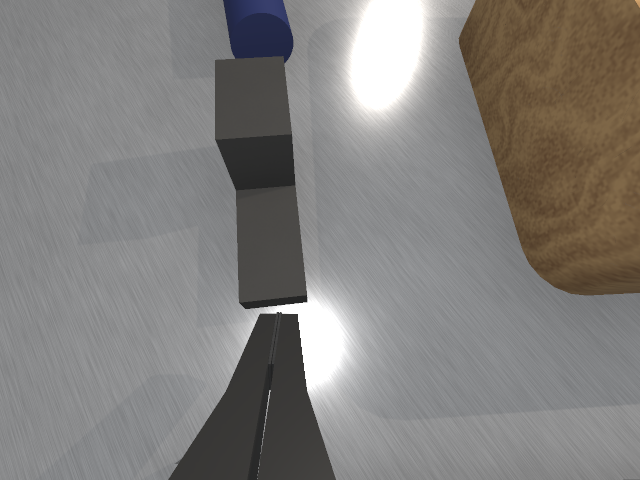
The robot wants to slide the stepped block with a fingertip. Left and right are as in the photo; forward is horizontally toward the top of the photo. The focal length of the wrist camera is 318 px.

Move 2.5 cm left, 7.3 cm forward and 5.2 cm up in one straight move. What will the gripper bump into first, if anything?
Nothing

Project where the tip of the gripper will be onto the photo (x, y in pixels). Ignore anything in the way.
[184, 32]

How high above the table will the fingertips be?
8.4 cm

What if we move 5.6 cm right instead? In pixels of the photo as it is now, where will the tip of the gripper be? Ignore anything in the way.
[436, 324]

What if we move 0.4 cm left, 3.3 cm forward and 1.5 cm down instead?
[276, 249]

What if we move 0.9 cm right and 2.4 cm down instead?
[305, 331]

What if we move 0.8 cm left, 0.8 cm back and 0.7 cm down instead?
[256, 347]

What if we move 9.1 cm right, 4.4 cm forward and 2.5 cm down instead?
[477, 237]
